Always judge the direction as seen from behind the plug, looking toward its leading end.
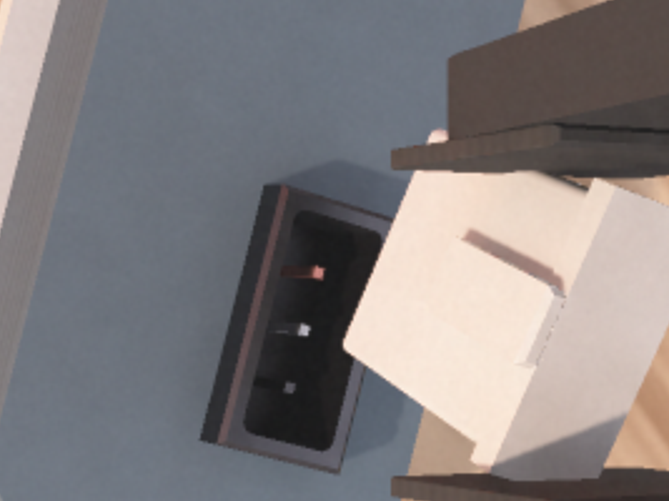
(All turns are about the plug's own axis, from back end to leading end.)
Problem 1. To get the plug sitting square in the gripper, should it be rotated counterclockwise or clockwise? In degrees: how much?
counterclockwise, 16°
